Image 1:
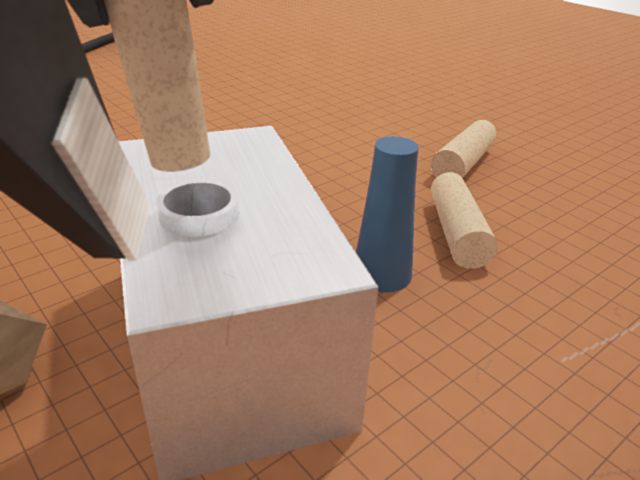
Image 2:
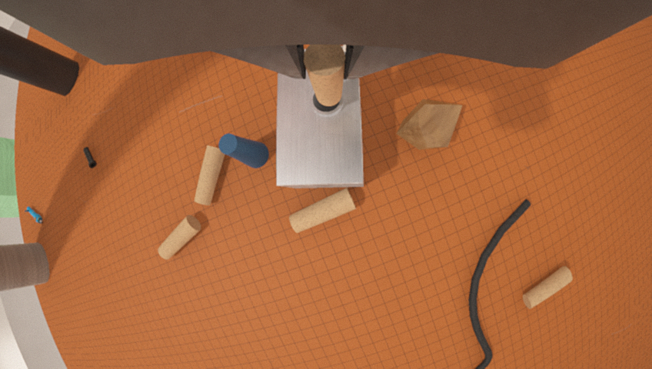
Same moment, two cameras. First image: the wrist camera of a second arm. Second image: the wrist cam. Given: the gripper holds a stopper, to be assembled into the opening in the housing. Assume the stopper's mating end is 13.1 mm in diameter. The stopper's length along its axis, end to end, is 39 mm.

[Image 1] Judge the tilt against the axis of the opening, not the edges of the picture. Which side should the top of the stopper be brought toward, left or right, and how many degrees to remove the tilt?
Right, 5.1°

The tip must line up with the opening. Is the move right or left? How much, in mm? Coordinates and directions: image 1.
2.4 mm right

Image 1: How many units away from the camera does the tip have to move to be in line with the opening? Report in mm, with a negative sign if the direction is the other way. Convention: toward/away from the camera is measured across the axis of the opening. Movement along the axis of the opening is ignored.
-0.8

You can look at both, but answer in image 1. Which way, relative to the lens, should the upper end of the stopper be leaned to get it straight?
Toward the lens

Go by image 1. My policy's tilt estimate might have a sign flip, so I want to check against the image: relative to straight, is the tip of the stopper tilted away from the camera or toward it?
The tip is tilted toward the camera.
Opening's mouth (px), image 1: [197, 198]
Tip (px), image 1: [180, 158]
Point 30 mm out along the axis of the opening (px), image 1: [181, 51]
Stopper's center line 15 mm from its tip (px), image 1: [164, 83]
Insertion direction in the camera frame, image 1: [-0.03, 0.82, 0.57]
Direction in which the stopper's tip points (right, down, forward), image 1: [0.07, 0.83, 0.56]
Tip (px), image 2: [328, 94]
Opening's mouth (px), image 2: [326, 98]
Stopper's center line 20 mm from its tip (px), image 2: [326, 78]
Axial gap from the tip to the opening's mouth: 9.0 mm
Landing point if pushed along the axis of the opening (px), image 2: [331, 100]
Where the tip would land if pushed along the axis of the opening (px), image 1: [185, 197]
